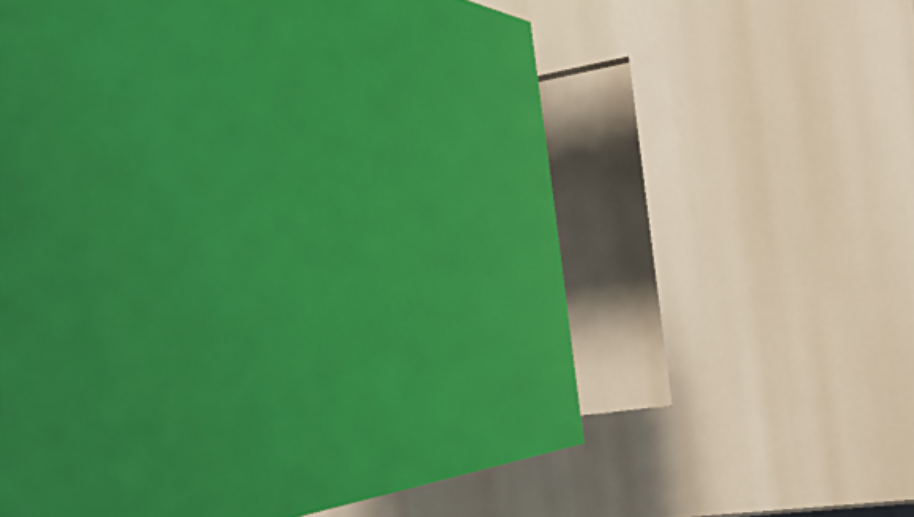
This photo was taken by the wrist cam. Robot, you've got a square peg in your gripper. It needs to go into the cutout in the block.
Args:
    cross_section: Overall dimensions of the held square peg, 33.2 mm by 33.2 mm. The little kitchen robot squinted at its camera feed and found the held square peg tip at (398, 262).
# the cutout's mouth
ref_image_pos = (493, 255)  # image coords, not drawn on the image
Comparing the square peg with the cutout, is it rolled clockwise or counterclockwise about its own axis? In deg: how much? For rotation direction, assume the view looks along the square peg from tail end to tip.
0 degrees

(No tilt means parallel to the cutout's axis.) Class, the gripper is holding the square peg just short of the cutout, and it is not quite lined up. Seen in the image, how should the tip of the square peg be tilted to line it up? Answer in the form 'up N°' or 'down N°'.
down 2°

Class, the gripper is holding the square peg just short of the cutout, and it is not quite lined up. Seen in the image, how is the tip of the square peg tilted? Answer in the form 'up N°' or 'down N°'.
up 2°

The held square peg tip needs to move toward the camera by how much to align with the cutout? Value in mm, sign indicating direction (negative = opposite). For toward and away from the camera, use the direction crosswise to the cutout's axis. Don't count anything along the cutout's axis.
-0.5

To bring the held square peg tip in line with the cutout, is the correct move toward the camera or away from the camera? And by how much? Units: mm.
away, 0.5 mm

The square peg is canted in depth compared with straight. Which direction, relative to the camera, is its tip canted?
Toward the camera

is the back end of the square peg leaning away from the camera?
yes

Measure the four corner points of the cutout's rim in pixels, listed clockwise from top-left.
(331, 120), (628, 55), (672, 406), (368, 439)

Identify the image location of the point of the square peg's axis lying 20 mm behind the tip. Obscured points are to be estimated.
(216, 261)

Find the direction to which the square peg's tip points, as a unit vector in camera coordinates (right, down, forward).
[0.44, -0.04, 0.90]

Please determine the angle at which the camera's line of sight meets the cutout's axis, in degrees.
28 degrees

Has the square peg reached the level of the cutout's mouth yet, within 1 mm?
no

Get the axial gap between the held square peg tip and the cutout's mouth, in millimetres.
18.0 mm

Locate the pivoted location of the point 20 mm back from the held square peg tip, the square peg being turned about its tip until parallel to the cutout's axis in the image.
(242, 252)

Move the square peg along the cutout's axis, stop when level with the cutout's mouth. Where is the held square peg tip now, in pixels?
(497, 269)

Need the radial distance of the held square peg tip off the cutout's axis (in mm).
1.4 mm
